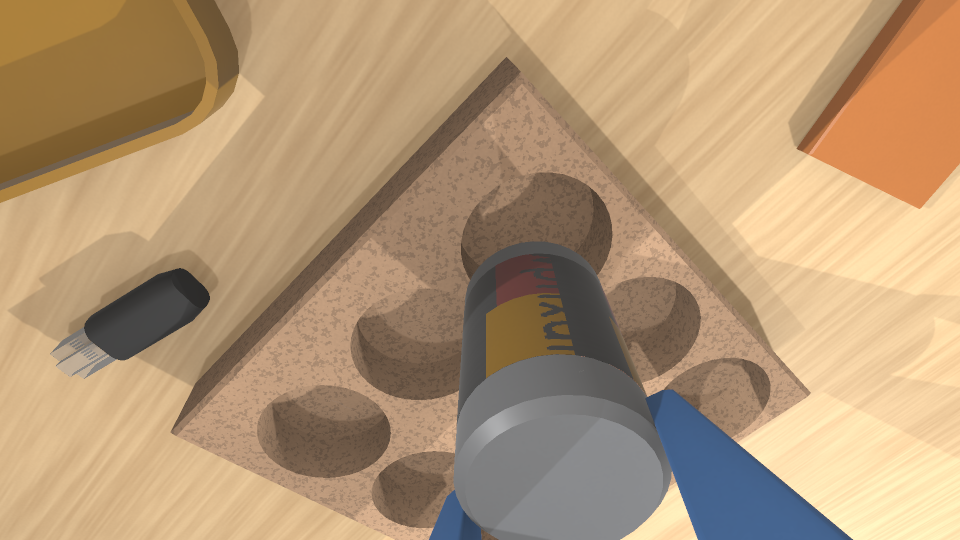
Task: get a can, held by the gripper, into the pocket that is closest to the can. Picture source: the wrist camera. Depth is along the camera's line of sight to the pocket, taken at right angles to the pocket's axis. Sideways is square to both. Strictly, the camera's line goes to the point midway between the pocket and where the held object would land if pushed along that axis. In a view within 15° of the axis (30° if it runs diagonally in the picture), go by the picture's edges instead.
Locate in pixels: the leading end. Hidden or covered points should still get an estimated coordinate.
[532, 300]

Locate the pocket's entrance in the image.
[537, 245]

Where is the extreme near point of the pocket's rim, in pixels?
[512, 178]

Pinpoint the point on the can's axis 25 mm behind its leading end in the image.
[541, 356]

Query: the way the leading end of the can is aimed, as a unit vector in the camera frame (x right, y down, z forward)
[0.01, -0.45, 0.89]

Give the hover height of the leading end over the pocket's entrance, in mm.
3.7

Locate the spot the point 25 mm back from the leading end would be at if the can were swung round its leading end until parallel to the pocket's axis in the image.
[554, 361]

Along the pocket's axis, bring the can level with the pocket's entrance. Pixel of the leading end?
[530, 292]

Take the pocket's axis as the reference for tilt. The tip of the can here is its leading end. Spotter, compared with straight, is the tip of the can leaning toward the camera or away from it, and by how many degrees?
Away from the camera, 5.7°

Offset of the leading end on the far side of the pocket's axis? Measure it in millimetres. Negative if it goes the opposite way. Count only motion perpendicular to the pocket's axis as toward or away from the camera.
13.0

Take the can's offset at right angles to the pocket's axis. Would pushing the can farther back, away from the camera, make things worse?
Yes

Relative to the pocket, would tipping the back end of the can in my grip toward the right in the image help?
Yes
